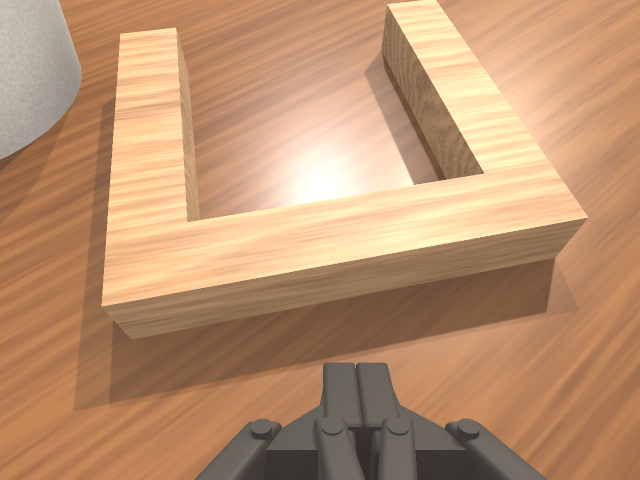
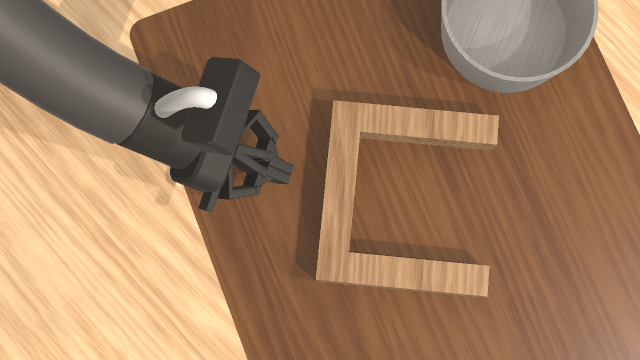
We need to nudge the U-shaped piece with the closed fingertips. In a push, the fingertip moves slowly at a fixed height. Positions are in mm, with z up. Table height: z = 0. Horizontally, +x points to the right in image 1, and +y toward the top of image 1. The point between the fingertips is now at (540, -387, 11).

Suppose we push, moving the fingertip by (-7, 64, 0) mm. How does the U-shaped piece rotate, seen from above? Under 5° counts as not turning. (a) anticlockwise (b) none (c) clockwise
b
